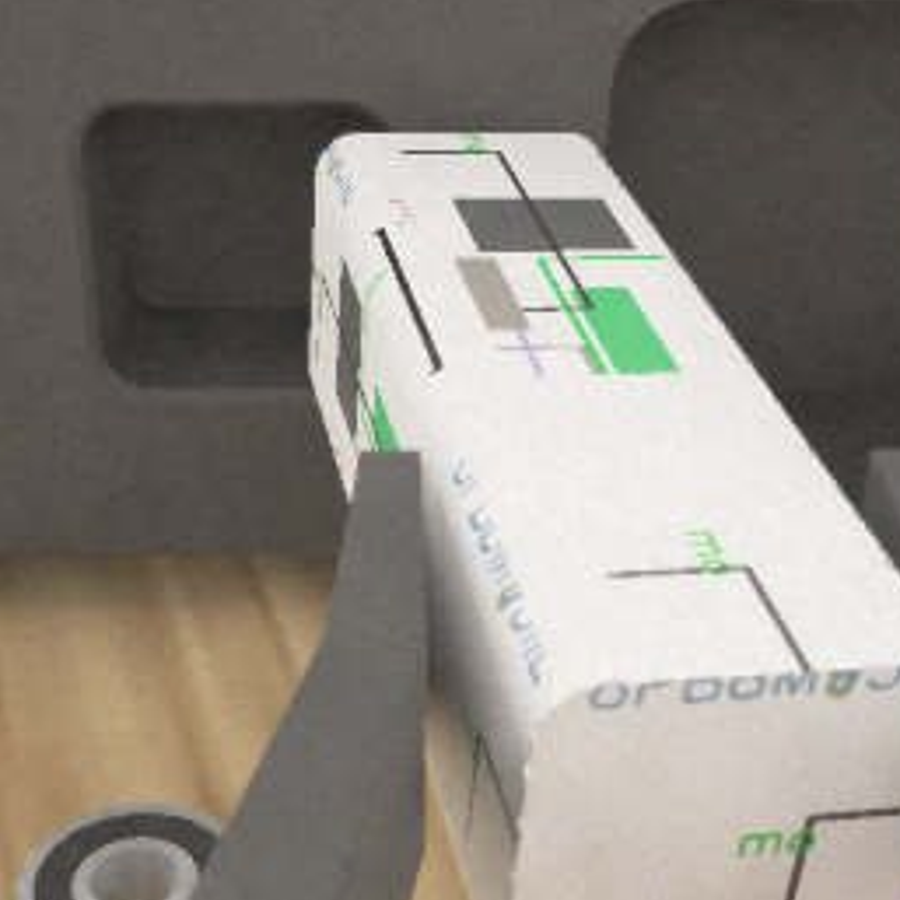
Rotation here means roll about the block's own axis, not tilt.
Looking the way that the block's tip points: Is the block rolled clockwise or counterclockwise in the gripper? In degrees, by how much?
clockwise, 3°
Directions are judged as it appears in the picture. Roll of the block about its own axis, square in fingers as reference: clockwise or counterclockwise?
clockwise
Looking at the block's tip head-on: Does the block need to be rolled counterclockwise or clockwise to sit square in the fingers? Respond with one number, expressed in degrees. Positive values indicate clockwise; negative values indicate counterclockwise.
+3
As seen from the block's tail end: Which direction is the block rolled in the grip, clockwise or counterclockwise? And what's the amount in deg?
clockwise, 3°
